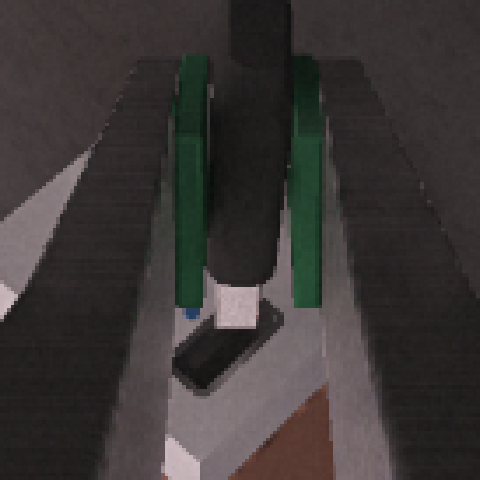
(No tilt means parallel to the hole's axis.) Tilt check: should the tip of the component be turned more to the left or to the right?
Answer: right
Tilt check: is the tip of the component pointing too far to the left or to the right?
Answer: left
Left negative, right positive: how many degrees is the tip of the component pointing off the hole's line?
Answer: -2°
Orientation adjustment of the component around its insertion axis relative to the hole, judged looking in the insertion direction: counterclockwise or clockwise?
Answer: clockwise
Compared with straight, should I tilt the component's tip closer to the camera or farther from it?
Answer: Farther from the camera.
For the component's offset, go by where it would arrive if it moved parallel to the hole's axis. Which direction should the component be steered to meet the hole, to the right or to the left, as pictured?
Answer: It should be steered to the left.
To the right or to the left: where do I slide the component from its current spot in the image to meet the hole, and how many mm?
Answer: To the left, 1.1 mm
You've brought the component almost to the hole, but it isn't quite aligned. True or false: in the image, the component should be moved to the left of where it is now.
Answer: True
